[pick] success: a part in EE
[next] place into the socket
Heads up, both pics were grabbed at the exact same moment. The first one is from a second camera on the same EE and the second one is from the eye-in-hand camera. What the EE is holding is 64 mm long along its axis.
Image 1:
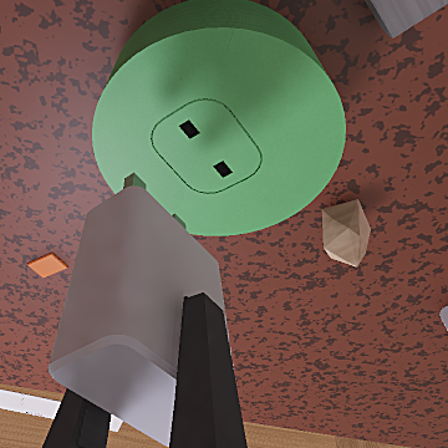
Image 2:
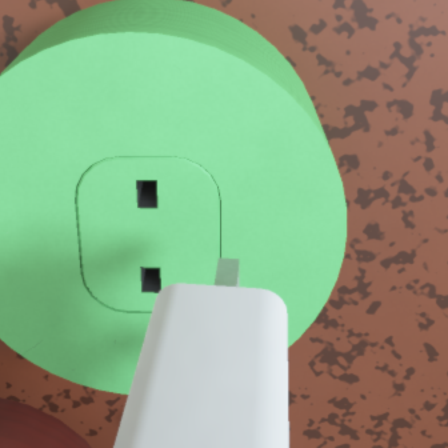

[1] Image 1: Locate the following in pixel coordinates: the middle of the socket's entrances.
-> (206, 150)
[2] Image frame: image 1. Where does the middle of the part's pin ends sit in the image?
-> (156, 201)
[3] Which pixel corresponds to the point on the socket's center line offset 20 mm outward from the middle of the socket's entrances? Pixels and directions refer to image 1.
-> (207, 184)
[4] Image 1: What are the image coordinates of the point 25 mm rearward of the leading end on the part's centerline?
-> (154, 257)
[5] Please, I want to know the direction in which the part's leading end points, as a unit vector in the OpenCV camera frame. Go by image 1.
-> [0.01, -0.53, 0.85]
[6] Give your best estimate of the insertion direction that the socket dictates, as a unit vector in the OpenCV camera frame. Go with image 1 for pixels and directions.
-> [0.08, -0.58, 0.81]
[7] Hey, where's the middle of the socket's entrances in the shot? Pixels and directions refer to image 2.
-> (149, 238)
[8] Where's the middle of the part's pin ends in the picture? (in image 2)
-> (229, 319)
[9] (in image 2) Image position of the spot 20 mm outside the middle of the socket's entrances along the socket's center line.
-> (139, 292)
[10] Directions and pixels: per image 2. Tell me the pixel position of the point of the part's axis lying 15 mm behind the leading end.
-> (223, 375)
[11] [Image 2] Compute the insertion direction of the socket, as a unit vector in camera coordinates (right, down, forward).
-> [0.06, -0.32, 0.95]
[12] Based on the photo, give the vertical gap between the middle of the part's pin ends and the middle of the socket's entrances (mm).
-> 22
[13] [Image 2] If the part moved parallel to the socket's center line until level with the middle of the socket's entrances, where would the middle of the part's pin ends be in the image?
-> (227, 257)
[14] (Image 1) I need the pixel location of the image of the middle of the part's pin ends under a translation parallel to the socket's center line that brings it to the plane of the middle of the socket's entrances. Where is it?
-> (161, 162)
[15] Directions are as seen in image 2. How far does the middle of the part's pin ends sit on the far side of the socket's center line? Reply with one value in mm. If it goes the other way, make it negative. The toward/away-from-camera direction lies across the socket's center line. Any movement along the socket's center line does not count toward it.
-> 3
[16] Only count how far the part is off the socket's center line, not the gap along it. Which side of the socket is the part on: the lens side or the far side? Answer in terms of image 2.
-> the far side
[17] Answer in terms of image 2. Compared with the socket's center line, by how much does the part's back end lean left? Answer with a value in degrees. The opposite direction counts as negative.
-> 5
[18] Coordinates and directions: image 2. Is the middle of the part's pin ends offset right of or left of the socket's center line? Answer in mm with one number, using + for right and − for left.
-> 18
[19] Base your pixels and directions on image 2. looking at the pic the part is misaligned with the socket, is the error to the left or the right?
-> to the right
